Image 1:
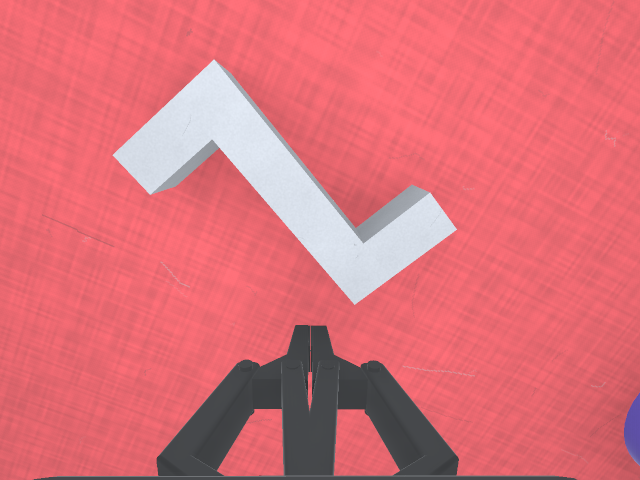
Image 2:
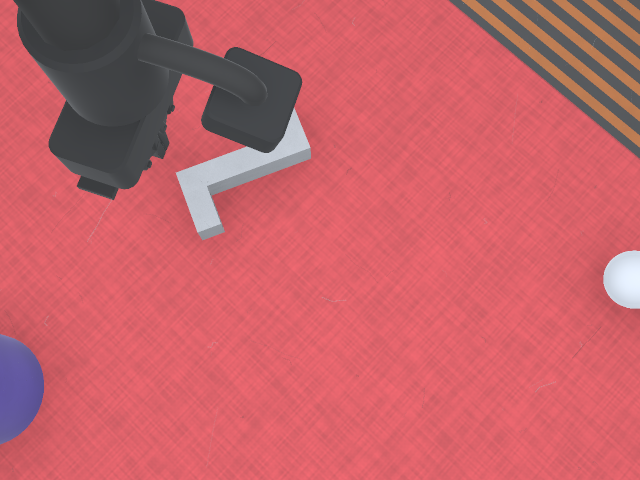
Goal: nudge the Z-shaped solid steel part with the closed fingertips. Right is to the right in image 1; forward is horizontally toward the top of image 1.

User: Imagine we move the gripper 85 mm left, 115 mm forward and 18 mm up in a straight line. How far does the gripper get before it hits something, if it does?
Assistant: About 74 mm
